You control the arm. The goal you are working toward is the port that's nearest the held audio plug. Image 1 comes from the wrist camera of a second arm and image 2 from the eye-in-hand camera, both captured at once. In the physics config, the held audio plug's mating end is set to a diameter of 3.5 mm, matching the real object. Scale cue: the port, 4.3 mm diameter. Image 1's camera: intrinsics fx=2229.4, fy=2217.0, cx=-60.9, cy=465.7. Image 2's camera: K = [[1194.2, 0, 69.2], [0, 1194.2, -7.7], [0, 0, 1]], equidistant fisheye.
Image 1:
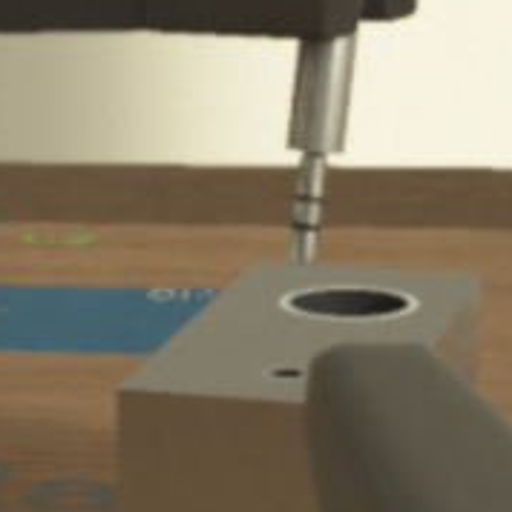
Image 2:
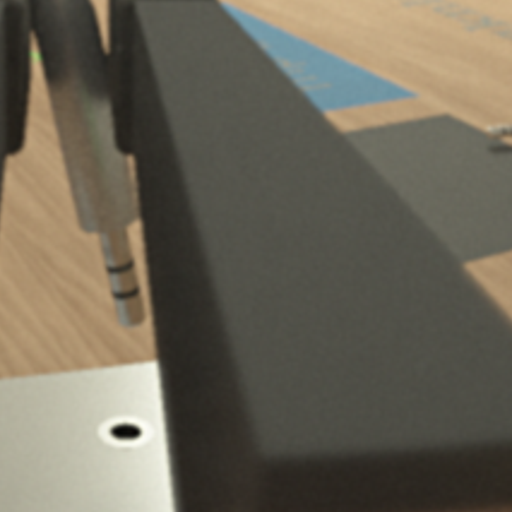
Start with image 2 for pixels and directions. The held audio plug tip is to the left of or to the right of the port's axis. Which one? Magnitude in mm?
0.5 mm right

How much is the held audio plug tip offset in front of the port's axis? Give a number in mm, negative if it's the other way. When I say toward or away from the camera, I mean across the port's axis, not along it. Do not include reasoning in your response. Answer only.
-2.0

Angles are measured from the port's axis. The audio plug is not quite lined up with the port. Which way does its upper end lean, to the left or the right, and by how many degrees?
To the left, 12°

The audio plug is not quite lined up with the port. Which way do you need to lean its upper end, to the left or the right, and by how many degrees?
To the right, 12°

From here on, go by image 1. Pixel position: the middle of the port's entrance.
(287, 373)

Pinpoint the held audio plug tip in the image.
(301, 264)

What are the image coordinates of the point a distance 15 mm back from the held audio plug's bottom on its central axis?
(315, 144)

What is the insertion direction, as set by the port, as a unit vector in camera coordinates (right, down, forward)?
[0.03, 0.95, 0.31]

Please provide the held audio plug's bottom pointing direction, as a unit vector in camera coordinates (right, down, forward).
[-0.09, 0.99, 0.14]

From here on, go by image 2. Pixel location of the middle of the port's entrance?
(126, 432)

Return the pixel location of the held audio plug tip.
(133, 322)

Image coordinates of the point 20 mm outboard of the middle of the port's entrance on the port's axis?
(129, 291)

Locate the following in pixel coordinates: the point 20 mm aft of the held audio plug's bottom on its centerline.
(99, 171)

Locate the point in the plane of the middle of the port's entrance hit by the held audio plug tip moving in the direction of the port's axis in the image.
(130, 423)

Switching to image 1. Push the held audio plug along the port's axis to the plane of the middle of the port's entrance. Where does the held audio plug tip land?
(299, 376)
